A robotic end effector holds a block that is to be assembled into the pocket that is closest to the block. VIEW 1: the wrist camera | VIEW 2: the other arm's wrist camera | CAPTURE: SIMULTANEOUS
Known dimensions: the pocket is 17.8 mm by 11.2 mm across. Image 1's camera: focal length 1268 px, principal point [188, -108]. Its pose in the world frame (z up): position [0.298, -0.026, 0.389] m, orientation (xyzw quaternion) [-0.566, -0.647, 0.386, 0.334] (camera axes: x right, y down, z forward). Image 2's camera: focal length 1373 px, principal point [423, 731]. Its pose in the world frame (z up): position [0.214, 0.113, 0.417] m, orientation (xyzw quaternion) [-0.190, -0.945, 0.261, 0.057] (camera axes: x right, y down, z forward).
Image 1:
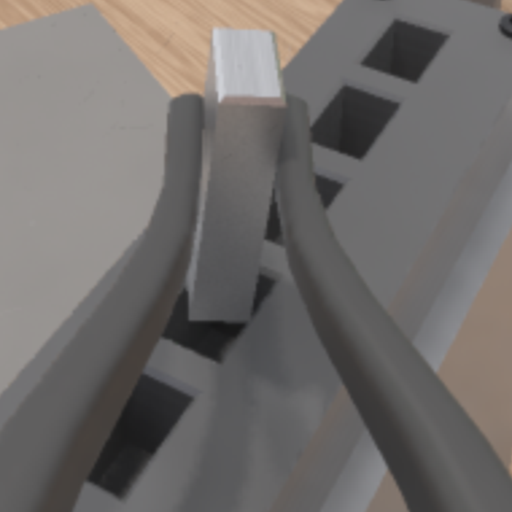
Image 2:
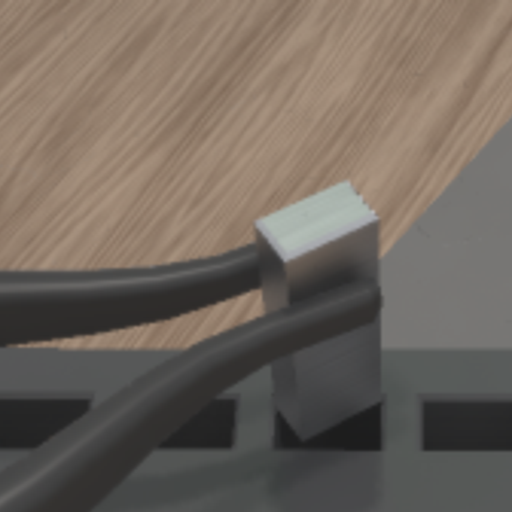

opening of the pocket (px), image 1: [215, 301]
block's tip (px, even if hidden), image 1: [216, 282]
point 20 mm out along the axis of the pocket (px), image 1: [215, 196]
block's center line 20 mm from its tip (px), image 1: [231, 181]
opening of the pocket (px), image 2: [327, 421]
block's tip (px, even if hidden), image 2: [328, 406]
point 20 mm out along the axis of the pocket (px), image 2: [320, 328]
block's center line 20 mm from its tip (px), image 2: [323, 321]
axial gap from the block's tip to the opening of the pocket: 0.34 cm
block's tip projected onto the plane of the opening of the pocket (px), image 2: [329, 421]
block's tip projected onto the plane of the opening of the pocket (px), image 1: [215, 299]
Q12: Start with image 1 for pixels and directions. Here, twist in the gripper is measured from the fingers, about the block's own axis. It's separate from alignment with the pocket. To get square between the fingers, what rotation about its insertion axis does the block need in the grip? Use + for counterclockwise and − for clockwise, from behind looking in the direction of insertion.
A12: -4°
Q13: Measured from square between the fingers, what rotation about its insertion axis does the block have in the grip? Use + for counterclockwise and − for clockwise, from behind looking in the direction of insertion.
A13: 4°
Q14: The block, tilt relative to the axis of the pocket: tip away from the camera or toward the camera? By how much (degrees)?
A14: 2° away
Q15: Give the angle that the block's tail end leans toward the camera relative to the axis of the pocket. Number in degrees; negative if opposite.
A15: 2
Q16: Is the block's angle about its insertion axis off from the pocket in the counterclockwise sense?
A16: Yes.
